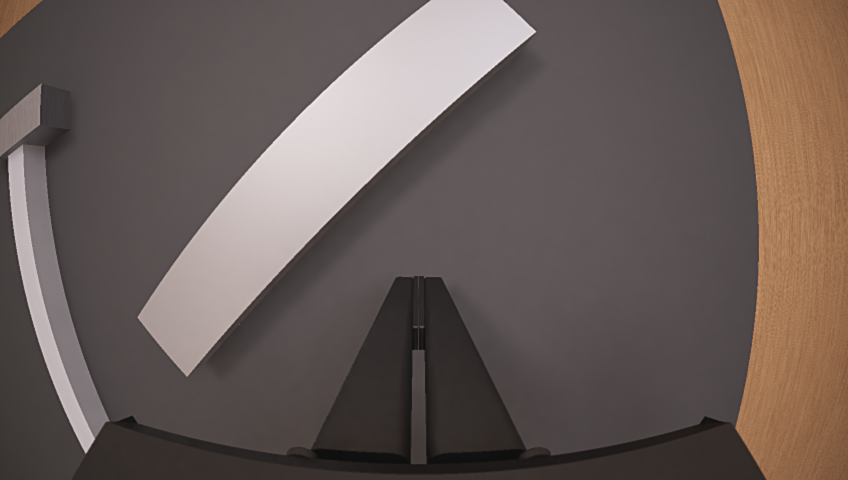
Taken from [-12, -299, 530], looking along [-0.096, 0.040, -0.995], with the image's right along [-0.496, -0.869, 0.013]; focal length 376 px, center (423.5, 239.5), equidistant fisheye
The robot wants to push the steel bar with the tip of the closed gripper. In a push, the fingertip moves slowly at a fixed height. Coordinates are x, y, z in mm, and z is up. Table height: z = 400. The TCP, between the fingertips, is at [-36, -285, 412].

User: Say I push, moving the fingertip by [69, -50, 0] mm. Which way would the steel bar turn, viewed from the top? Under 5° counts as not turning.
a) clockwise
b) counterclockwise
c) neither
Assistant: b
